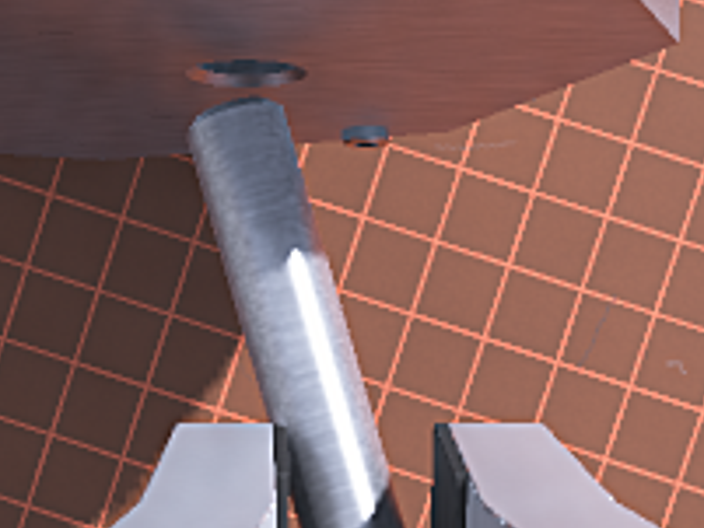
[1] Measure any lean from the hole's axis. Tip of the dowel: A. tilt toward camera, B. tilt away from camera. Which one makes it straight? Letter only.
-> A
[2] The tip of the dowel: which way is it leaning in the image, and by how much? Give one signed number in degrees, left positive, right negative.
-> 16°
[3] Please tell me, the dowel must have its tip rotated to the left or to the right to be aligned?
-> To the right.
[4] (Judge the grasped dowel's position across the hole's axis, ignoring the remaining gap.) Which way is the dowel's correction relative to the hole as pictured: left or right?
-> Right
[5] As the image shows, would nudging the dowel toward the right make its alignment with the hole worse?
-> No
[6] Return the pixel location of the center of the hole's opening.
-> (246, 73)
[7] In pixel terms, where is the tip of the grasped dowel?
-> (232, 113)
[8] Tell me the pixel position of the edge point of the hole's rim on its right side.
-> (297, 74)
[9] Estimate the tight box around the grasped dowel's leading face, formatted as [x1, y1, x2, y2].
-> [194, 96, 269, 129]
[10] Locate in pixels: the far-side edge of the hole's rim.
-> (246, 84)
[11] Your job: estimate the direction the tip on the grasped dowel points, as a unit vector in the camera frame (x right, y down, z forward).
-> [-0.27, -0.96, 0.10]
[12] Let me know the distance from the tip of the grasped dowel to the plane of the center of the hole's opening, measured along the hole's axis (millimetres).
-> 4 mm
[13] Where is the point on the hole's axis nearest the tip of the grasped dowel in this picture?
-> (246, 116)
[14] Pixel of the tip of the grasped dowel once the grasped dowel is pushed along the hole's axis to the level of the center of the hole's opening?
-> (232, 70)
